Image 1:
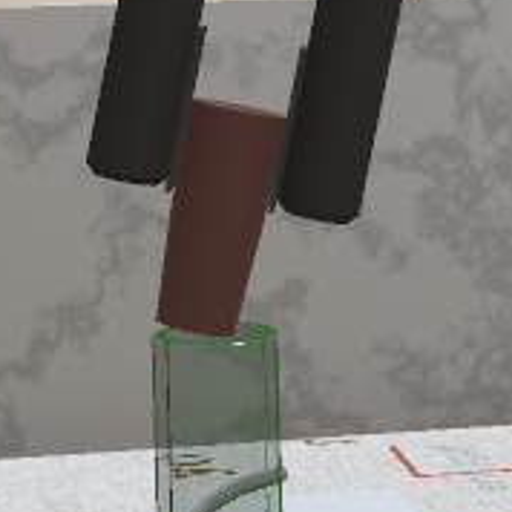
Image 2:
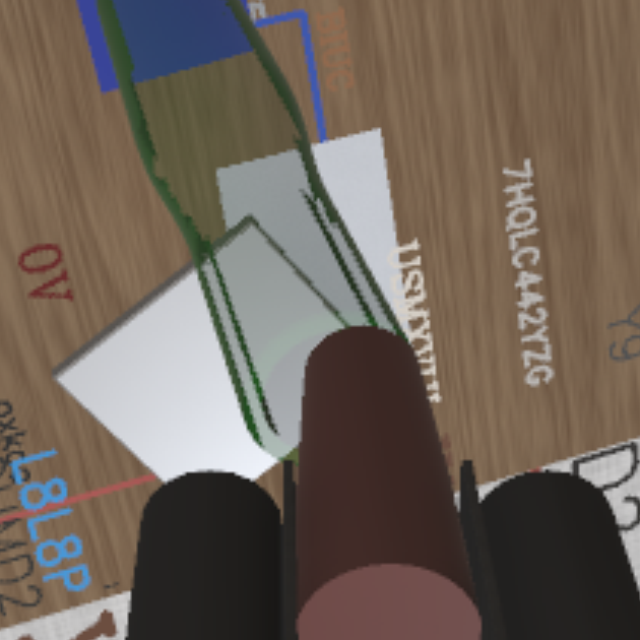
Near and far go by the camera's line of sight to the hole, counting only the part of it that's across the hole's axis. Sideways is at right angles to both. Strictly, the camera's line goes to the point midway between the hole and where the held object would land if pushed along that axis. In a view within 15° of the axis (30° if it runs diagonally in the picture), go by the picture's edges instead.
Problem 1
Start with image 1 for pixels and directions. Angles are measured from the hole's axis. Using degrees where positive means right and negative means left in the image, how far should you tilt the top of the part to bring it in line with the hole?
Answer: -12.8°
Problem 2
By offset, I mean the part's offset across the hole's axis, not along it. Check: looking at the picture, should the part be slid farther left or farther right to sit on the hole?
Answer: Farther right
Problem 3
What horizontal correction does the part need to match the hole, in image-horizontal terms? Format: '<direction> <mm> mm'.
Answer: right 3.1 mm
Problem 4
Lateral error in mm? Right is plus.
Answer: -3.1 mm
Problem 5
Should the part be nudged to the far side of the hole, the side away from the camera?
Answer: Yes
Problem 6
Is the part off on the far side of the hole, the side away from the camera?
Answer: No
